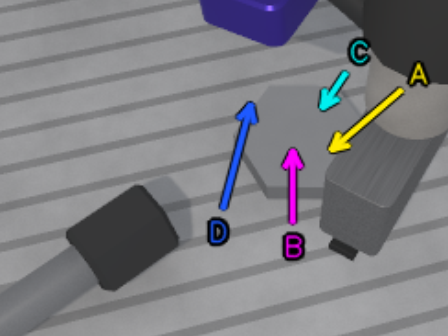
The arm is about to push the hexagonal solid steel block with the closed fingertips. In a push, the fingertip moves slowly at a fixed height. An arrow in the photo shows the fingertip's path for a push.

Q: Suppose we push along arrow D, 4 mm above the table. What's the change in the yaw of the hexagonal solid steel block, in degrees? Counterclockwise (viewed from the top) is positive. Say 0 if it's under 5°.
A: -32
